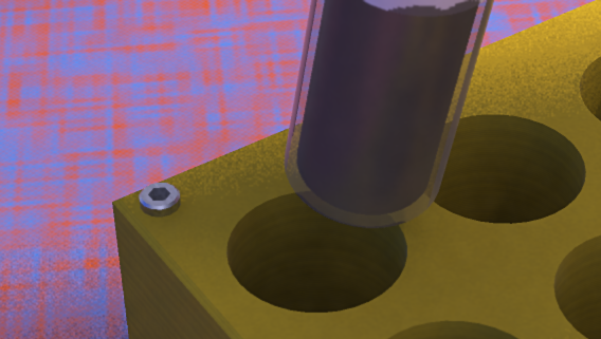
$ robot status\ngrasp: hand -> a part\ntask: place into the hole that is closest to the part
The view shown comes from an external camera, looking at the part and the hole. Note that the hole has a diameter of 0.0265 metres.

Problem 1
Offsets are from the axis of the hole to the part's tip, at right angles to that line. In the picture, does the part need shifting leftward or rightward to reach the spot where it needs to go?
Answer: It needs shifting leftward.
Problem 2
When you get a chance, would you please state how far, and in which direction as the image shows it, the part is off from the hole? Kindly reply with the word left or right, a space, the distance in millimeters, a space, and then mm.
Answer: right 6 mm
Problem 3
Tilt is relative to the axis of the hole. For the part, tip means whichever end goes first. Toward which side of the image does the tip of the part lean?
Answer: Left
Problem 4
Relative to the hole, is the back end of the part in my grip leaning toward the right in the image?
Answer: Yes
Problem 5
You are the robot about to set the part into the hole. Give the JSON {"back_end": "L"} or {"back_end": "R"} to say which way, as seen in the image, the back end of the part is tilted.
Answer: {"back_end": "R"}
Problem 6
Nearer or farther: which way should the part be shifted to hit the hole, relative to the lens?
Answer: Nearer
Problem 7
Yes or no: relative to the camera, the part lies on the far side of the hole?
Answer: Yes
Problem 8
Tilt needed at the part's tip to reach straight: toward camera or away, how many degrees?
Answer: Toward, 8°
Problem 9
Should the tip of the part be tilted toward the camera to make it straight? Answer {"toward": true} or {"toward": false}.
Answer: {"toward": true}
